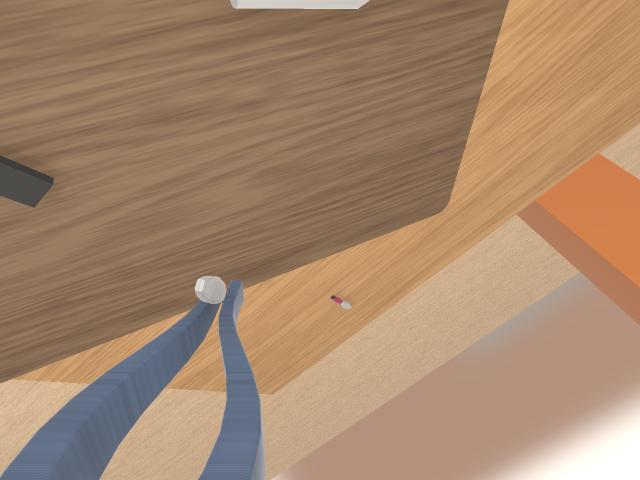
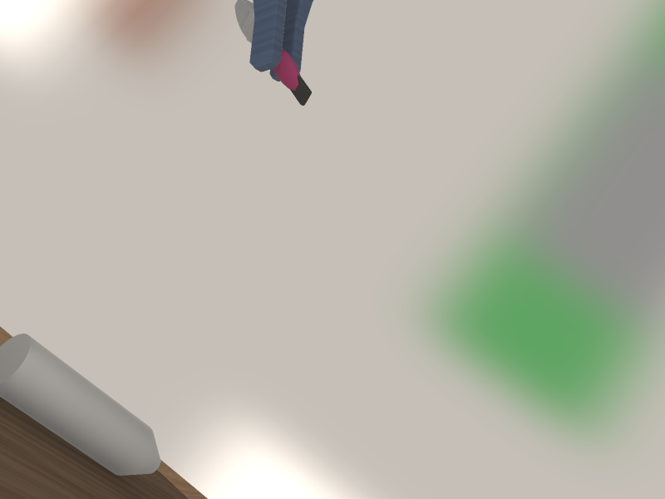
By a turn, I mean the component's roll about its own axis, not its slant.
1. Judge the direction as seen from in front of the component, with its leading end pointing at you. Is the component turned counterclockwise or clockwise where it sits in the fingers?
counterclockwise

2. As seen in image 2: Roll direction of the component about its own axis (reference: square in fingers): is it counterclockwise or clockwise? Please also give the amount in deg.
counterclockwise, 12.7 deg
